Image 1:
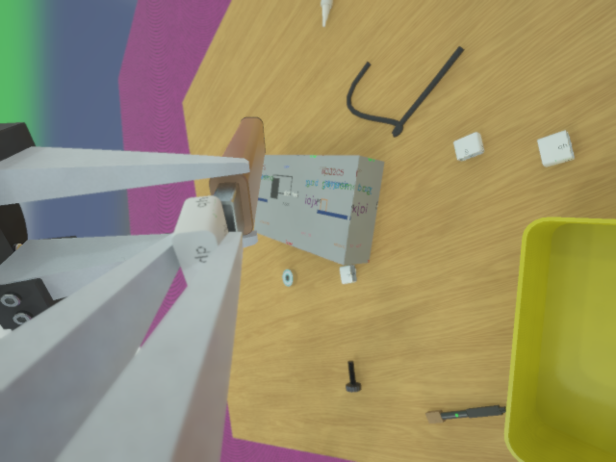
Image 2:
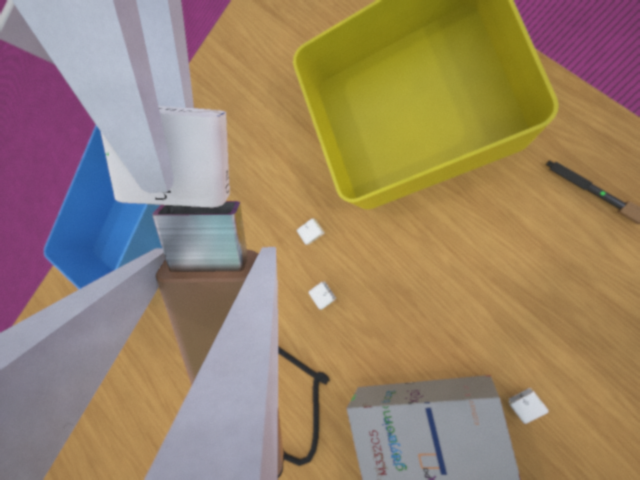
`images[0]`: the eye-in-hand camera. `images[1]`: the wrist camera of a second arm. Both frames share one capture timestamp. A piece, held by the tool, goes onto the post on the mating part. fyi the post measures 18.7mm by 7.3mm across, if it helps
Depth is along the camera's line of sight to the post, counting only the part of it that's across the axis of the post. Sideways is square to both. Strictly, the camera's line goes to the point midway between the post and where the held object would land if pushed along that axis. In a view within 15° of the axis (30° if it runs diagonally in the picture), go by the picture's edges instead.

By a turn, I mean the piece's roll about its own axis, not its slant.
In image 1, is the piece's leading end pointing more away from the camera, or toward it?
away
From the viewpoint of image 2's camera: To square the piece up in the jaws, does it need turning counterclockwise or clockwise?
clockwise
